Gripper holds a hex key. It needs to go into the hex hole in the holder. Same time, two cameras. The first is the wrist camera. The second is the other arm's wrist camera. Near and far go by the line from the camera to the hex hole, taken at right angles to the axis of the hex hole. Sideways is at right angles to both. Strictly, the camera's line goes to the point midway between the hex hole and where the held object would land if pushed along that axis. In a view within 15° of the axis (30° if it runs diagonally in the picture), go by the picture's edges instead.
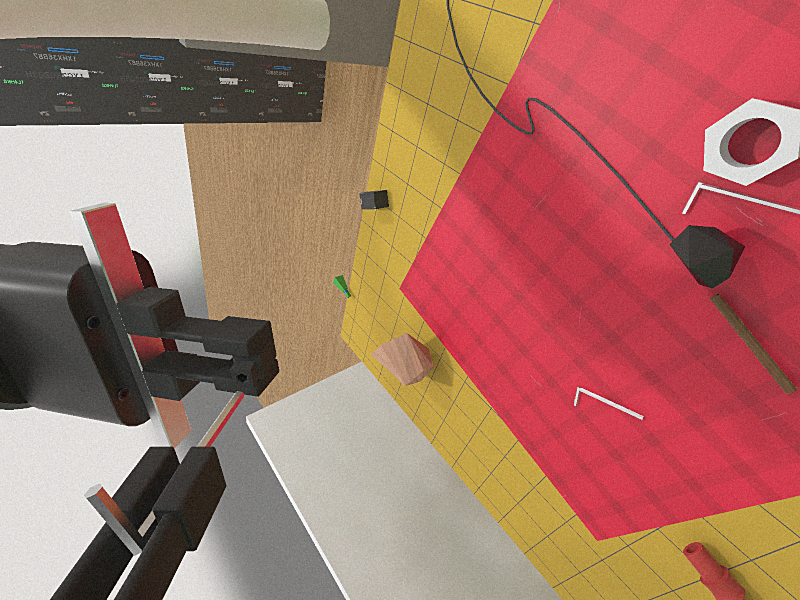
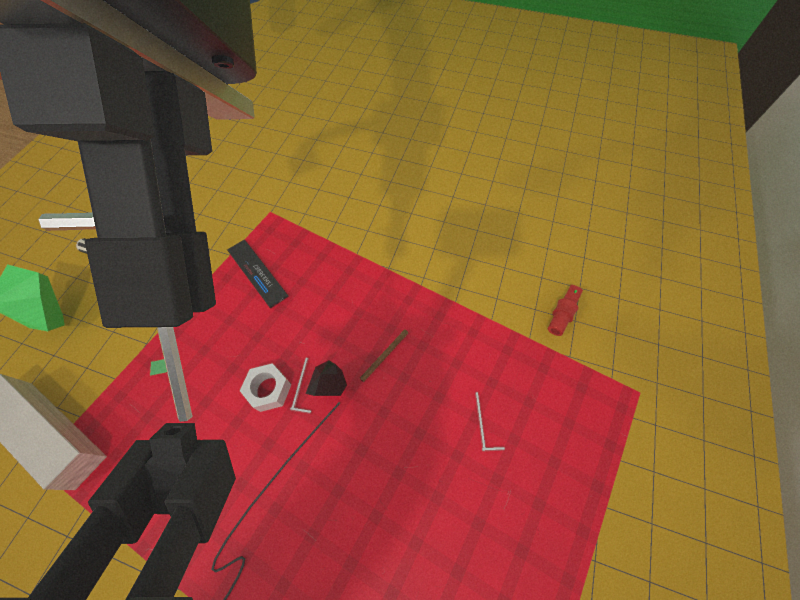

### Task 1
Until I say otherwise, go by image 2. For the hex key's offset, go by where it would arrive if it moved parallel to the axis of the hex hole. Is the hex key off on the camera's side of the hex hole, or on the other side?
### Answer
the camera's side
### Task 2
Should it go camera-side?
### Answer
No.
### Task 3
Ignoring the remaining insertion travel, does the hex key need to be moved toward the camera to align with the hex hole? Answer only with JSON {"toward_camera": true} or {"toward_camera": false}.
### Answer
{"toward_camera": false}
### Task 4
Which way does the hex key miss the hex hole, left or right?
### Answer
right
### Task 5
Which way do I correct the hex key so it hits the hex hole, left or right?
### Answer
left
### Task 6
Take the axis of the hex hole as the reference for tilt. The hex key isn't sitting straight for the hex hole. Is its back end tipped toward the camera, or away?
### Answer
Toward
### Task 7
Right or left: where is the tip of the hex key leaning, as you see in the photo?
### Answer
right
